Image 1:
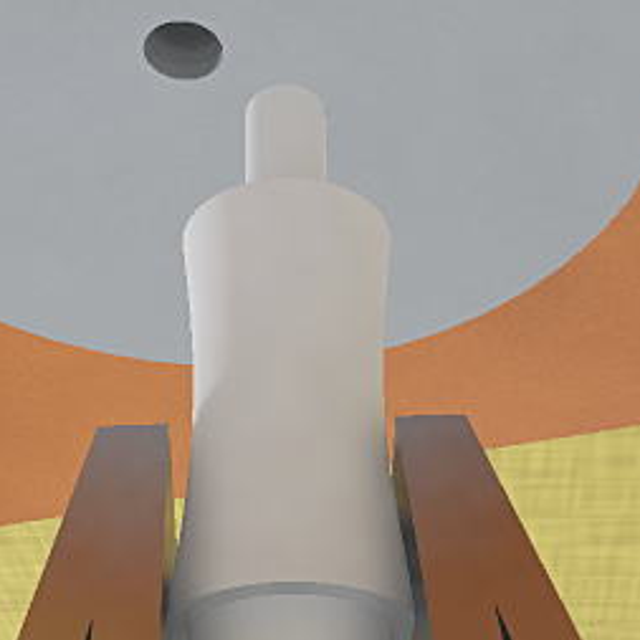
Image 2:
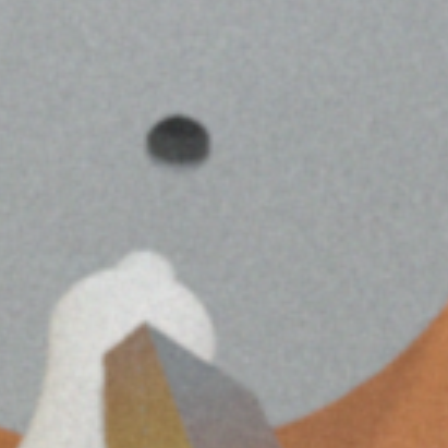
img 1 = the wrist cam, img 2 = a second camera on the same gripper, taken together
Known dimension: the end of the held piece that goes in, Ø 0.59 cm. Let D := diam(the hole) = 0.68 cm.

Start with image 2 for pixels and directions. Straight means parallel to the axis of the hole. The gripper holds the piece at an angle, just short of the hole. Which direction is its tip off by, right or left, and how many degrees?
Right, 3 degrees
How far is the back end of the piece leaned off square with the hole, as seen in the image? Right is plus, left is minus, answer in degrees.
-3°
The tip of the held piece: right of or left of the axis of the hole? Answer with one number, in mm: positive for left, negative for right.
2.6
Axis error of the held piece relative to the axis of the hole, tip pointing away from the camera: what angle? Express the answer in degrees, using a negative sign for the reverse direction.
0
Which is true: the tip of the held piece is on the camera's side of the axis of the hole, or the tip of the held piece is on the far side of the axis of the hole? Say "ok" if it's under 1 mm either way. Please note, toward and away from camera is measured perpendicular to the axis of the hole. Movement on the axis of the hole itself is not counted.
Far side
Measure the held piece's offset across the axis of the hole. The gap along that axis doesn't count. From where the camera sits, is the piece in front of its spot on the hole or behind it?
behind
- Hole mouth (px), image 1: (183, 51)
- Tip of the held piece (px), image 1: (285, 110)
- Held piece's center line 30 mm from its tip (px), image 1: (289, 475)
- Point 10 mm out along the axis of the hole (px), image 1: (172, 136)
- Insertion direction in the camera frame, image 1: [0.03, -0.70, 0.72]
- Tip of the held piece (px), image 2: (144, 278)
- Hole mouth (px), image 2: (178, 146)
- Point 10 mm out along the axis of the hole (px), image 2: (177, 182)
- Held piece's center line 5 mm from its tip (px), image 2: (139, 302)
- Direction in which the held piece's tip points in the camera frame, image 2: [0.14, -0.31, 0.94]
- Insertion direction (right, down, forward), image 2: [0.08, -0.31, 0.95]
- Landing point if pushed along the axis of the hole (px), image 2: (148, 230)
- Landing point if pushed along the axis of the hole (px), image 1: (288, 13)
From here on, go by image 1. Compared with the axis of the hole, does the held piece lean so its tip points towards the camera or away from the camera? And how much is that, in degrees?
Towards, 2°
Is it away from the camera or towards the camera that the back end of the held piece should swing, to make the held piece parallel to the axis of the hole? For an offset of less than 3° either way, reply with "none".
none
